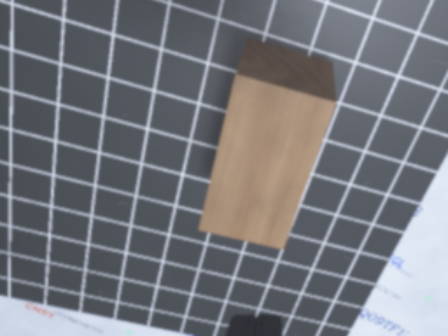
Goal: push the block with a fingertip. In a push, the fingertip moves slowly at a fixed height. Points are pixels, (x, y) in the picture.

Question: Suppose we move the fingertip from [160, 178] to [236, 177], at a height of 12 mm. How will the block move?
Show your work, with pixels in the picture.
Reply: In the picture, it goes mostly right.
The center of mass is at [266, 145]. Projected to the push's height, it's at [268, 131].
The push's line passes below the center of mass.
Pushing right, below the center of mass, turns it counterclockwise.
Answer: It slides, and turns counterclockwise by about 20° (seen from above).
